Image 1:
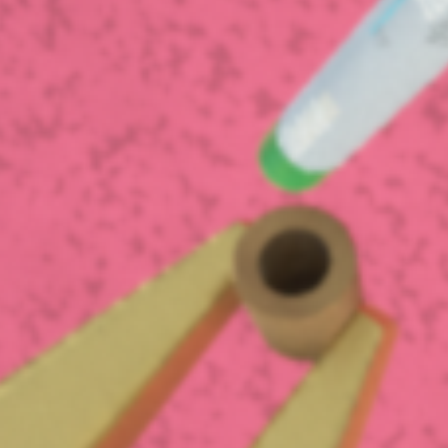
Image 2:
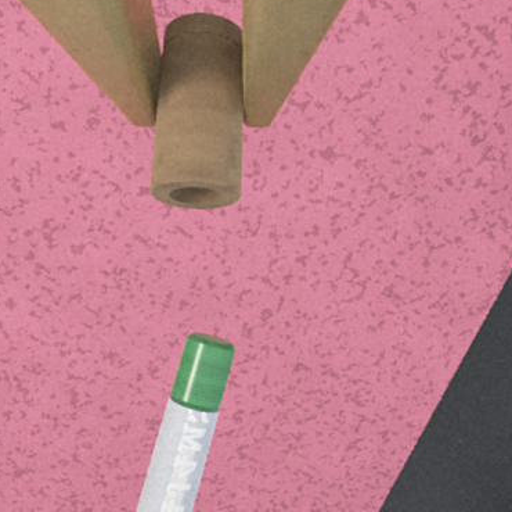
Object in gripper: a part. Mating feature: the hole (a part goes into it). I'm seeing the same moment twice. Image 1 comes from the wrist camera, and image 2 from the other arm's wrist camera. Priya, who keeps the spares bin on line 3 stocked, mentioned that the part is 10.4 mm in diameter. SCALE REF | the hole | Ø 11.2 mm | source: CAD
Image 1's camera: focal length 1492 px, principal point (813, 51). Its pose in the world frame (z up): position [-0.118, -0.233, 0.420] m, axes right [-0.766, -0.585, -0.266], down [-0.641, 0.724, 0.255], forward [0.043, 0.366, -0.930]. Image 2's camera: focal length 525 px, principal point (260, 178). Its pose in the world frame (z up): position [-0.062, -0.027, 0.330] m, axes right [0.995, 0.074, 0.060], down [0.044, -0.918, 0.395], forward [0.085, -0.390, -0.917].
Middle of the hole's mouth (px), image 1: (294, 262)
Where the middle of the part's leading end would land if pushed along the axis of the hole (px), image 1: (306, 207)

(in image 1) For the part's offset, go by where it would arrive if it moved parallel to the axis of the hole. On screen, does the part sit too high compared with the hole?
Yes

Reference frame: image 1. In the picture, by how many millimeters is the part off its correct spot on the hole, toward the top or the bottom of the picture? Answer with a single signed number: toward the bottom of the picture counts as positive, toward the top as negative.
-8.9 mm

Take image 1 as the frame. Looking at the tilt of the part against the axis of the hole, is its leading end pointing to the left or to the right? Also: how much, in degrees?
Left, 18°

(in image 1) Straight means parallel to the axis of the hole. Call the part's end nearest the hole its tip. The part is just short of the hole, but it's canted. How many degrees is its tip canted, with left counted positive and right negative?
+18°
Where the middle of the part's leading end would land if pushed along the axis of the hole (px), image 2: (218, 207)
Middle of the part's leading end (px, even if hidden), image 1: (293, 157)
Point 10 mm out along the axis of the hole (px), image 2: (193, 243)
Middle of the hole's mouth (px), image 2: (195, 196)
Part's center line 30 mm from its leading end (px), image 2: (169, 492)
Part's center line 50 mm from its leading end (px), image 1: (398, 49)
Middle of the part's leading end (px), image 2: (212, 337)

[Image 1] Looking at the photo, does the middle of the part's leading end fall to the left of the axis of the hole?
No

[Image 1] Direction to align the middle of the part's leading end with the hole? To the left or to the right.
Left
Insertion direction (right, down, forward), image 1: [-0.24, 0.35, 0.91]
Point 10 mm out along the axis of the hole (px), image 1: (289, 247)

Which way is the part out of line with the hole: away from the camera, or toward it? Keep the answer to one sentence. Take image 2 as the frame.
It is out of line away from the camera.
